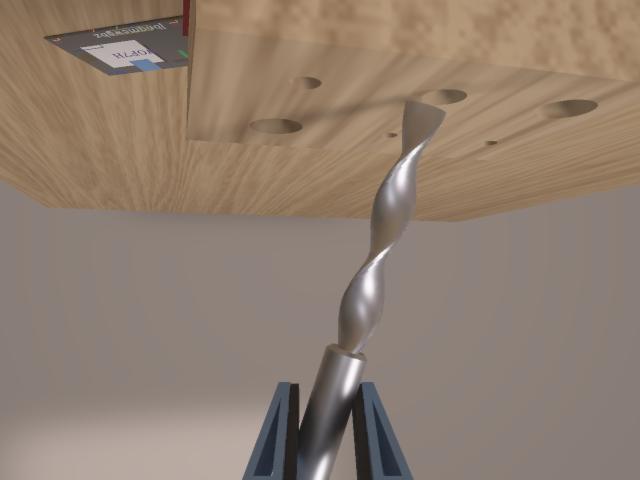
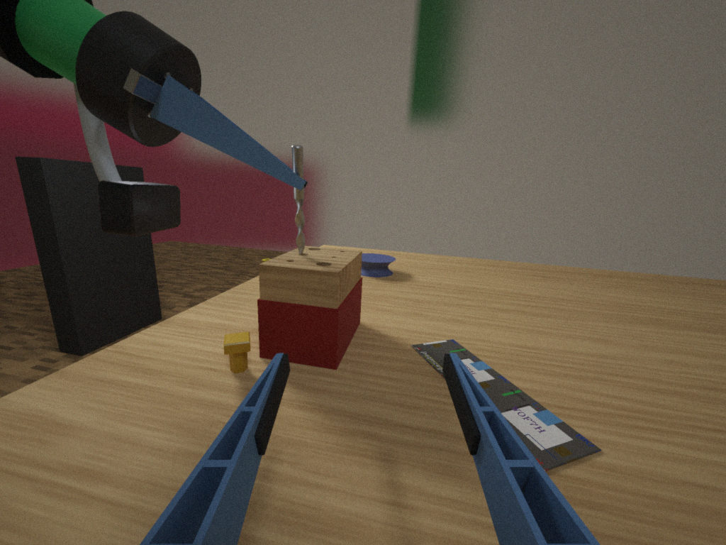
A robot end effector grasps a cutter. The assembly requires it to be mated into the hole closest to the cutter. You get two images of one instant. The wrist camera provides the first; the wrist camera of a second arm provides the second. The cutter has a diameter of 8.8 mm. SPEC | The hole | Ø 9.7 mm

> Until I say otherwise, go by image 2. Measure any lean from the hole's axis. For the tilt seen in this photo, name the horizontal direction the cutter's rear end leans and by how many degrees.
Left, 2°

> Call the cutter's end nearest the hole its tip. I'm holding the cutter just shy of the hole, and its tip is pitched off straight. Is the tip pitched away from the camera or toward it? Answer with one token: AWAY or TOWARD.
AWAY

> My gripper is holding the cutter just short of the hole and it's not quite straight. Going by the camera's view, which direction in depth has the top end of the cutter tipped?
Toward the camera

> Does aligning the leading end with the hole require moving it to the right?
yes

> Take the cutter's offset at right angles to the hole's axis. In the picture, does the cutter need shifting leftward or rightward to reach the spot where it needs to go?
It needs shifting rightward.

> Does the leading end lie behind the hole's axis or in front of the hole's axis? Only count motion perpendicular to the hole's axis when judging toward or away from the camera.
in front

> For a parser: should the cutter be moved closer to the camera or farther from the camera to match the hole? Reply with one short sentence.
It should be moved farther from the camera.
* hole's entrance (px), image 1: (443, 97)
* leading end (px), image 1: (426, 107)
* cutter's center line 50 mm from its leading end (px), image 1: (352, 335)
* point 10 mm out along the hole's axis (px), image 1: (444, 143)
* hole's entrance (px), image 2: (303, 254)
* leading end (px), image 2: (300, 252)
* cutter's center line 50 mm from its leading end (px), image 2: (299, 202)
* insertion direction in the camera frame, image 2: [-0.05, 0.97, 0.26]
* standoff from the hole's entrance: 3 mm
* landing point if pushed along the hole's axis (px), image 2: (300, 255)
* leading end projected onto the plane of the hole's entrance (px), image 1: (425, 93)
